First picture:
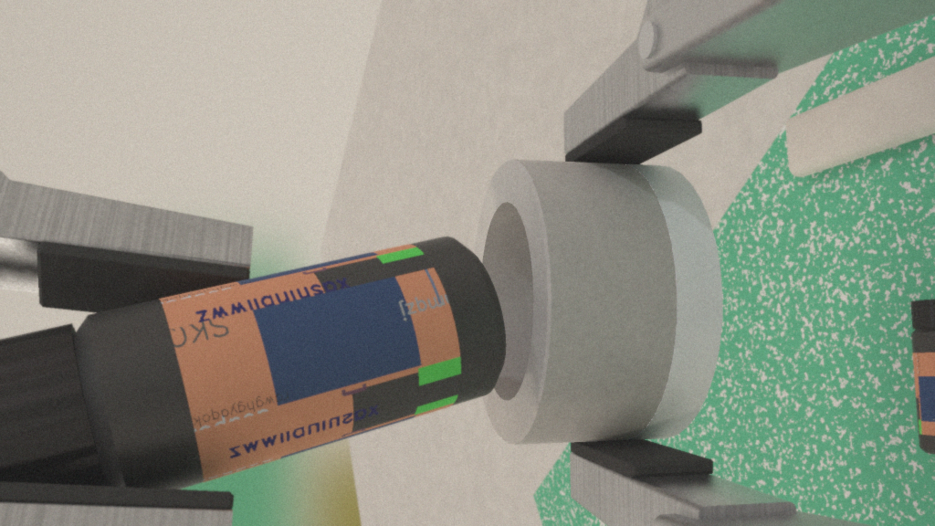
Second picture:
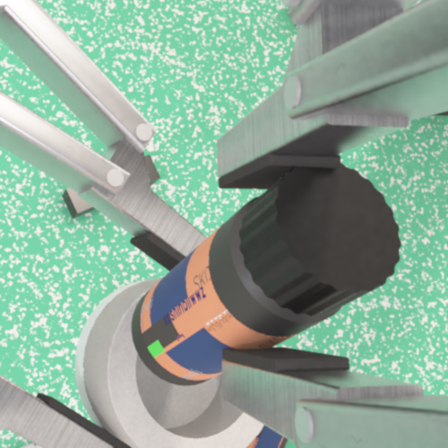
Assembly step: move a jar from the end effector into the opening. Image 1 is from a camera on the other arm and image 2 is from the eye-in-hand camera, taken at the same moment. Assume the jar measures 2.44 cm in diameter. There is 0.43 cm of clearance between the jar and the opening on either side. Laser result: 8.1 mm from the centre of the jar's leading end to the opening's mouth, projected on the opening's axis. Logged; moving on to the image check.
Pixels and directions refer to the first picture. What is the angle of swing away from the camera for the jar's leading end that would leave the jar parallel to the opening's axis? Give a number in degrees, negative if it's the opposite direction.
-9.6
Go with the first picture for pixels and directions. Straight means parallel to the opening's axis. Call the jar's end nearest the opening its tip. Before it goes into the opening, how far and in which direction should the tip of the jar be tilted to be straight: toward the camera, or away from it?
9.6° toward the camera
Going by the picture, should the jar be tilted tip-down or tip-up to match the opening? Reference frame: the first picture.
tip-down
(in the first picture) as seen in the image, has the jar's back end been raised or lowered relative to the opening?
it's been lowered.
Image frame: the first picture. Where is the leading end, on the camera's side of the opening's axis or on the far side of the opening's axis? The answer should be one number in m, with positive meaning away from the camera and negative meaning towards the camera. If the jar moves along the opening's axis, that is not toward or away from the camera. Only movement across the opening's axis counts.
-0.0123
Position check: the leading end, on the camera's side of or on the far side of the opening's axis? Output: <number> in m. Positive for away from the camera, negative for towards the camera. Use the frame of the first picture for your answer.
-0.0123
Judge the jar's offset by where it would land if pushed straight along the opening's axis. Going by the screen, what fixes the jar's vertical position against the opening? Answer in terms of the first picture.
Bring it higher
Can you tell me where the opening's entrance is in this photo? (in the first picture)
(503, 300)
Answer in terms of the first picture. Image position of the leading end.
(473, 313)
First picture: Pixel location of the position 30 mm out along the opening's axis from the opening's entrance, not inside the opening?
(321, 300)
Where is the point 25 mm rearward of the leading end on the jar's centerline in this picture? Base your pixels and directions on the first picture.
(312, 355)
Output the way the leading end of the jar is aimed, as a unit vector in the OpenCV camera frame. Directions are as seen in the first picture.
[0.90, -0.21, 0.38]
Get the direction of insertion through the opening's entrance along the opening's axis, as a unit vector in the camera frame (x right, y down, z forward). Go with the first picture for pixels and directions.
[0.97, 0.01, 0.22]
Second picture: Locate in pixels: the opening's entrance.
(197, 369)
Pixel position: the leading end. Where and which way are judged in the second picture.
(177, 335)
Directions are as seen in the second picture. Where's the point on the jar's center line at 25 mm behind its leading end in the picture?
(225, 302)
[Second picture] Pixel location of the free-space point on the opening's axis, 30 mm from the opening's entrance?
(261, 377)
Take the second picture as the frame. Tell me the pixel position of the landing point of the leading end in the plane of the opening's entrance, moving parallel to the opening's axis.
(163, 334)
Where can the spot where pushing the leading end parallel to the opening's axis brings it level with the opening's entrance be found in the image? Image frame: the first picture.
(525, 312)
